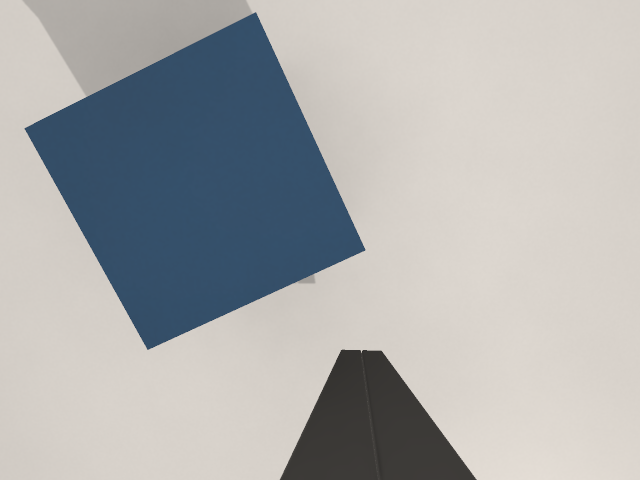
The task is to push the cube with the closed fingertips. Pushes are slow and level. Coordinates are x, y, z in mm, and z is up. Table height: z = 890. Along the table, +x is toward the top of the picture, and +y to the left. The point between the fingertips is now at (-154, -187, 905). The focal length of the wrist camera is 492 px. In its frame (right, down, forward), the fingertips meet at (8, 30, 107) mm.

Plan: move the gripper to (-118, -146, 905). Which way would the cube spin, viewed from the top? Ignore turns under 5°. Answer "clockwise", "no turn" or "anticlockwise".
clockwise
